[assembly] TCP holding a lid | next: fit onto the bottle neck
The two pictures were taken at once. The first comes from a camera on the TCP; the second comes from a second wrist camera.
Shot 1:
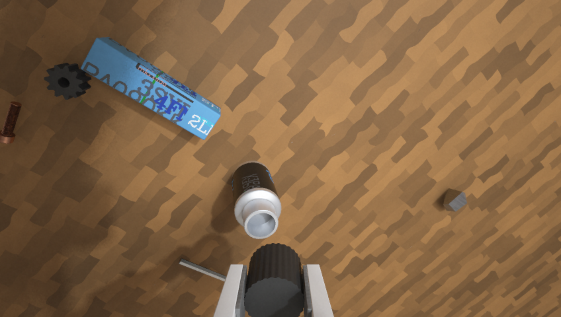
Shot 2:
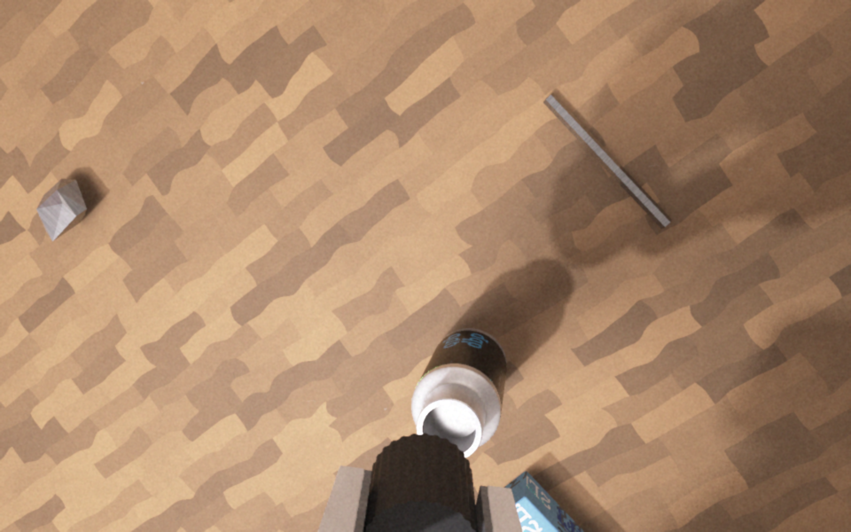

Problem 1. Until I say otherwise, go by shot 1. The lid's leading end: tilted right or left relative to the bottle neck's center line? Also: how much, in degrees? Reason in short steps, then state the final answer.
Leading end at [275, 265]
20 mm back along its center line: [274, 291]
If it were straight, that would be at [282, 293]
The difference has a component of 6.7 px left
At about 2.04 px/mm, that's 6.7 / 2.04 = 3.3 mm
Its tail end leans asin(3.3 / 20) = 9° that way, so its leading end points right
So: 9° right
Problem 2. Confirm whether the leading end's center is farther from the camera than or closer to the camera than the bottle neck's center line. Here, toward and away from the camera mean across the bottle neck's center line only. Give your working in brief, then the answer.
Shot 1: leading end at [275, 265], bottle neck at [261, 225]
Shot 2: leading end at [421, 477], bottle neck at [448, 430]
Let g be the gap along the axis, d the offset away from shot 1's camera, and s the offset to the right in shot 1
s ≈ 2.8 mm
In shot 1 it looks 23.0 mm out along the axis: 0.59 g + 0.81 d - 0.01 s = 23.0
In shot 2 it looks 14.5 mm out along the axis: 0.45 g - 0.86 d + 0.24 s = 14.5
Solving: g = 35.6 mm, d = 2.5 mm
So: Farther
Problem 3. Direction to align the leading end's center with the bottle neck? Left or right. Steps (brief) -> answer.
Leading end at [275, 265], bottle neck at [261, 225]
Gap along the axis ≈ 35.4 mm
Pushed straight on, it lands at [266, 227]
Its miss has a component of 4.3 px right
Scale that way ≈ 1.53 px/mm
Offset = 4.3 / 1.53 = 2.8 mm
So: Left
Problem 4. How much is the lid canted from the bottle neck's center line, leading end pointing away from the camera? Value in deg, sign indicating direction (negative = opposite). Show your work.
Leading end at [275, 265]
20 mm back along its center line: [274, 291]
If it were straight, that would be at [282, 293]
The difference has a component of 3.7 px closer to the camera
At about 1.47 px/mm, that's 3.7 / 1.47 = 2.5 mm
Its tail end leans asin(2.5 / 20) = 7° that way, so its leading end points farther from the camera
So: 7
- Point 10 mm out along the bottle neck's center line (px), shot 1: [263, 234]
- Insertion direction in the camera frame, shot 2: [0.17, -0.18, 0.97]
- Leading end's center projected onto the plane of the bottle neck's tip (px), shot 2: [440, 422]
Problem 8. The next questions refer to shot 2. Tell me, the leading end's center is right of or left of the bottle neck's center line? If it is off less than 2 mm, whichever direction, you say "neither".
Left
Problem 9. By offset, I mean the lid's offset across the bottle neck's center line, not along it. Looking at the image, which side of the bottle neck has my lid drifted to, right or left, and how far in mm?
Left, 3.4 mm
